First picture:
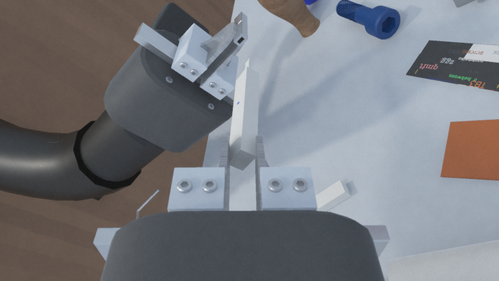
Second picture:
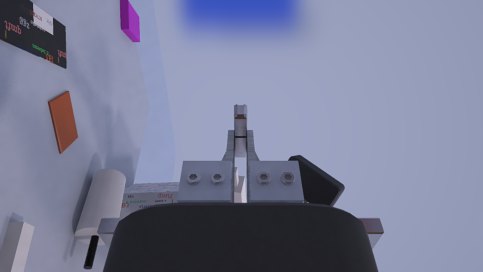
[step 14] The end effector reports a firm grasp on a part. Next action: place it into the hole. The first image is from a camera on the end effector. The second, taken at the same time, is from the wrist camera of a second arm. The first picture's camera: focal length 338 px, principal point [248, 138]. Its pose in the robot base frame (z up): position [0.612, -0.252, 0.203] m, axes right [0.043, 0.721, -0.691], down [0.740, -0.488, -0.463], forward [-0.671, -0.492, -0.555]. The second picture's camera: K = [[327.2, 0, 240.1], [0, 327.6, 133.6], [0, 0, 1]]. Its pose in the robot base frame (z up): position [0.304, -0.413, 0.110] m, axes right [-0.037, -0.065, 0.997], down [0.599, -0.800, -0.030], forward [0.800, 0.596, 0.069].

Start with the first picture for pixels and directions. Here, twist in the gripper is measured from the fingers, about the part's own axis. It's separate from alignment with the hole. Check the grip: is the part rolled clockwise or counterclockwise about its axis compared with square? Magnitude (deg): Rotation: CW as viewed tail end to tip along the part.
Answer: Hard to tell from this view: probably between 50° clockwise and 20° clockwise. I'd look again from closer, or from another side.
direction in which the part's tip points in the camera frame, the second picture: [-0.04, -0.63, -0.78]
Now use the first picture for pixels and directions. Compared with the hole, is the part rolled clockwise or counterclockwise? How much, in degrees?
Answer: Unclear from this view: probably between 5° clockwise and 26° counterclockwise. I'd look again from closer, or from another side.
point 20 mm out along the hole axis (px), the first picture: [240, 59]
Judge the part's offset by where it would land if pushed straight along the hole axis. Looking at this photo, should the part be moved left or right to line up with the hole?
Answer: It should be moved left.
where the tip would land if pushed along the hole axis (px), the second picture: [234, 144]
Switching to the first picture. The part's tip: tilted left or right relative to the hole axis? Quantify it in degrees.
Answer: 3° right
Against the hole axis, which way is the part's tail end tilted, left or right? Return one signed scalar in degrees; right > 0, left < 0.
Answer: -3
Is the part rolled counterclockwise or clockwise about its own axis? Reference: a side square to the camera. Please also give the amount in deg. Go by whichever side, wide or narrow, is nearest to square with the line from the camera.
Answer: Can't tell exactly from this view: somewhere between 60° clockwise and 21° clockwise. A closer look or another angle would help.
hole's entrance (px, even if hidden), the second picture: [240, 150]
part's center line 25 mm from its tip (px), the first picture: [246, 89]
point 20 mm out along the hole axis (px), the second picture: [240, 172]
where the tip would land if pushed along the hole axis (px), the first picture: [248, 39]
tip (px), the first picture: [248, 61]
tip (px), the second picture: [235, 169]
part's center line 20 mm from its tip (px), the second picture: [236, 188]
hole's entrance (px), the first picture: [240, 40]
